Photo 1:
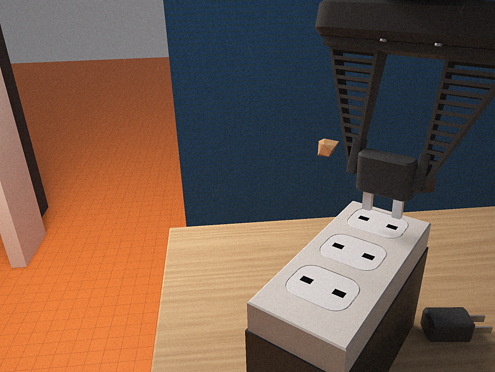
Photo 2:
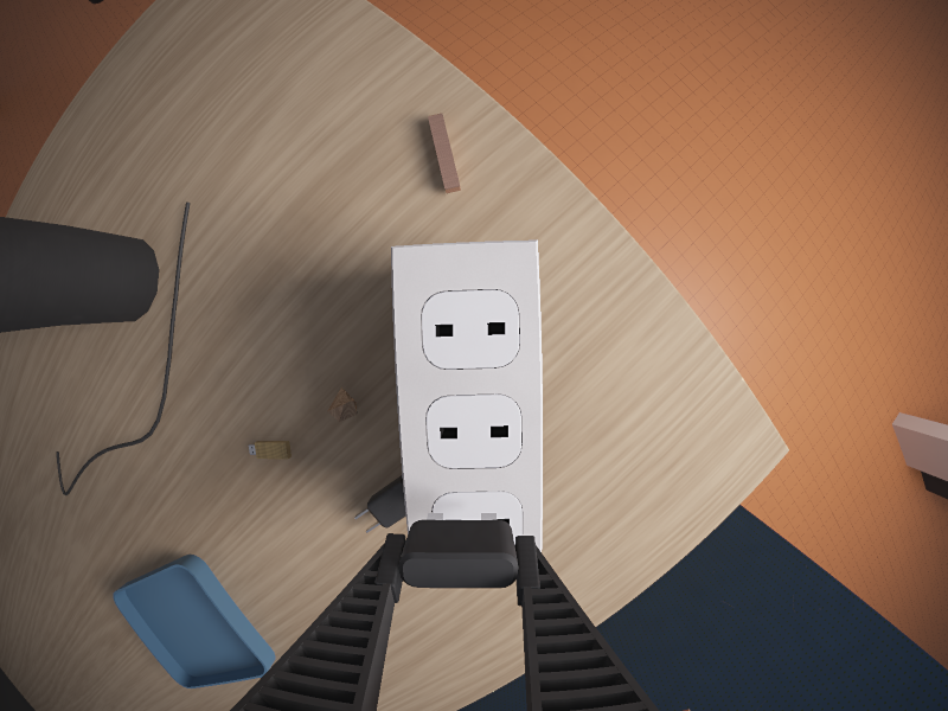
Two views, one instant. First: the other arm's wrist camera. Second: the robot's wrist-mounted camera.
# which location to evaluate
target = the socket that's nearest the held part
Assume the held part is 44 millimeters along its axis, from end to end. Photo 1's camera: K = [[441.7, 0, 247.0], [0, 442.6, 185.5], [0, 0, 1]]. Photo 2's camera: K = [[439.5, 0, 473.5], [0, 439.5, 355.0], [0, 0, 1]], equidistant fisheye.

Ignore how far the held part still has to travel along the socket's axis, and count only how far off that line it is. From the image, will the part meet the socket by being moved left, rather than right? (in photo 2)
No

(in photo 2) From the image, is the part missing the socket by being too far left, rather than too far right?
Yes

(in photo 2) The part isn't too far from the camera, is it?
No, it isn't.

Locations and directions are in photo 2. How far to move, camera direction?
10.7 mm away from the camera.
